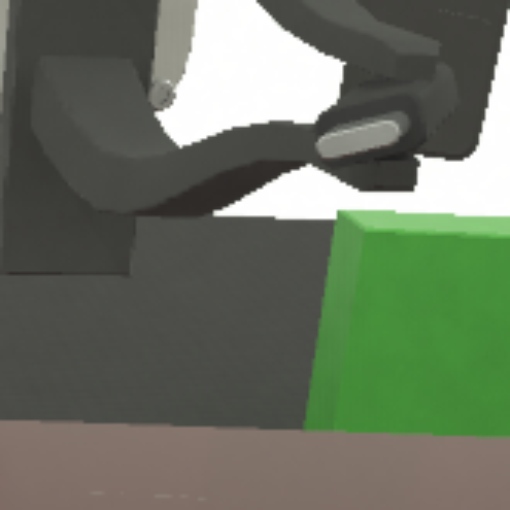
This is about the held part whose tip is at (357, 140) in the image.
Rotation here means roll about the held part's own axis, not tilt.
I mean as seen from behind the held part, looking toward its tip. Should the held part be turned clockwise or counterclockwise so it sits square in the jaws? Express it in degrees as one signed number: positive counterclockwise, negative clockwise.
20

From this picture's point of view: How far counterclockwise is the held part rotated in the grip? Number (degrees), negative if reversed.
20

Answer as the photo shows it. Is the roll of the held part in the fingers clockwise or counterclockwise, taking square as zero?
Counterclockwise

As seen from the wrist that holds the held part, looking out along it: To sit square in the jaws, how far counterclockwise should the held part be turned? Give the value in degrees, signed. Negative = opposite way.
20
